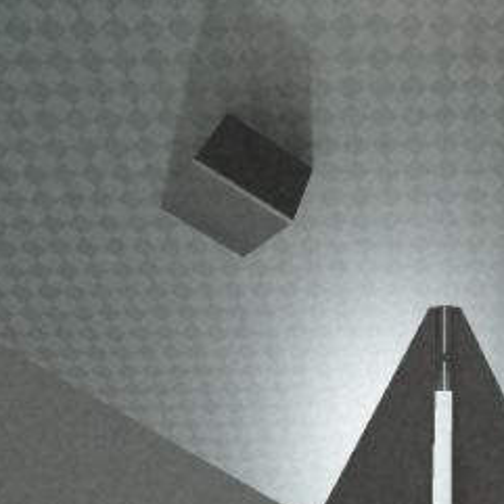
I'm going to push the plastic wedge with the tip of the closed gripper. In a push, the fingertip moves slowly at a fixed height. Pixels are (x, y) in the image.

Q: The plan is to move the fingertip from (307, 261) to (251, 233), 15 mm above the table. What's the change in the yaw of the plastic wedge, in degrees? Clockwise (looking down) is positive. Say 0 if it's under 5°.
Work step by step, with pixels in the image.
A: In the image, it goes mostly left.
The center of mass is at (237, 190).
The push's line passes below the center of mass.
Pushing left, below the center of mass, turns it clockwise.
Answer: 14
